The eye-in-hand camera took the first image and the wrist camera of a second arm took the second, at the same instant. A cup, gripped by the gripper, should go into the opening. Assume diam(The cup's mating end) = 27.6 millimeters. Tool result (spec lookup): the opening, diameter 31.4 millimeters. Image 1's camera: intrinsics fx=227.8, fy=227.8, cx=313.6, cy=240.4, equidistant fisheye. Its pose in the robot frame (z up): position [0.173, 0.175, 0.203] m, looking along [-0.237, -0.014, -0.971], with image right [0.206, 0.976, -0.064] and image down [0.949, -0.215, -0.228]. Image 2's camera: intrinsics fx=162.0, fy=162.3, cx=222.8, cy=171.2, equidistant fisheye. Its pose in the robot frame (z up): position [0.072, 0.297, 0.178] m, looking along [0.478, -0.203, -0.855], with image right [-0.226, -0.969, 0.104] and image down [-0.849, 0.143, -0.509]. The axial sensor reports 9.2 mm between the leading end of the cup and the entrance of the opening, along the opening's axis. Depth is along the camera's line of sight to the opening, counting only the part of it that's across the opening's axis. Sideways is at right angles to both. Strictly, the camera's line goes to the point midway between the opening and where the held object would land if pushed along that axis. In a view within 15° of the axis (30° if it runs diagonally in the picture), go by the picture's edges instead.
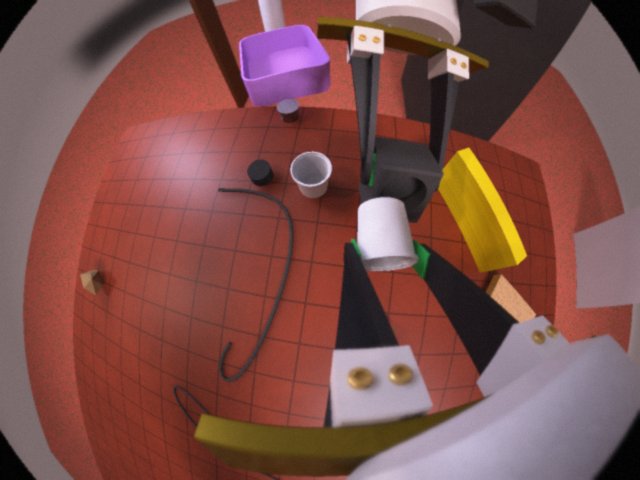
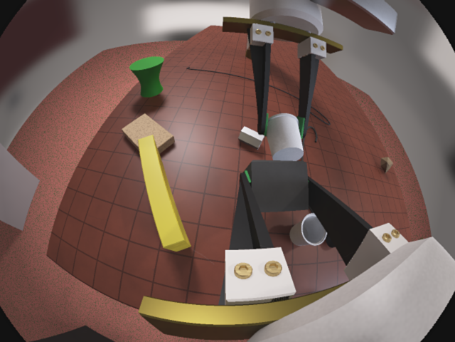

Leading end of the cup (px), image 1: (381, 208)
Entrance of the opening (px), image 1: (403, 196)
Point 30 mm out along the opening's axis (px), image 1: (415, 235)
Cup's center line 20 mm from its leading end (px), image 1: (384, 241)
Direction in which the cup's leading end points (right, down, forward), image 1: [0.01, -0.95, 0.32]
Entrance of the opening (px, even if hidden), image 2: (272, 165)
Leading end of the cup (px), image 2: (288, 156)
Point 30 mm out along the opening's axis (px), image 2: (270, 130)
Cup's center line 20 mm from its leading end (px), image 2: (283, 137)
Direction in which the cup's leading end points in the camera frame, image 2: [0.00, 0.90, -0.43]
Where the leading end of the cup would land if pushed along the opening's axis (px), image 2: (288, 166)
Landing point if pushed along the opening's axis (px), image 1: (378, 197)
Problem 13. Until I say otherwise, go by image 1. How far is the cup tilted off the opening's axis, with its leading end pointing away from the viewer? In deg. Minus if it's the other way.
-14
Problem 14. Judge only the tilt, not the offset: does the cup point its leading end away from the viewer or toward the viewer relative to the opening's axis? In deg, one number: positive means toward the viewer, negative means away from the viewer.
14
